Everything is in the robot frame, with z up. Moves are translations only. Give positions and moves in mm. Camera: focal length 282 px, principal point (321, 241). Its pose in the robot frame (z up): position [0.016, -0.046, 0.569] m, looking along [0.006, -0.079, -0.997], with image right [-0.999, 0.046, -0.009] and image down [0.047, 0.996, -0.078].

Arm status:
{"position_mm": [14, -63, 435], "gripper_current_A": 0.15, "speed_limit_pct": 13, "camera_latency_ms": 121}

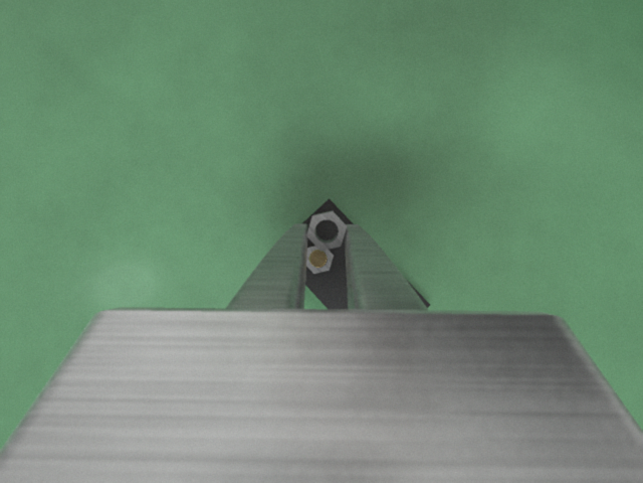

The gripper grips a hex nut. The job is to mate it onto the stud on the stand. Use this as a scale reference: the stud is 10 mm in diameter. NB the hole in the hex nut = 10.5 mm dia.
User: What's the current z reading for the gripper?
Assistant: 435
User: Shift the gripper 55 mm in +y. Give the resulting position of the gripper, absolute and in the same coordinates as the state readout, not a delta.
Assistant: [14, -8, 435]
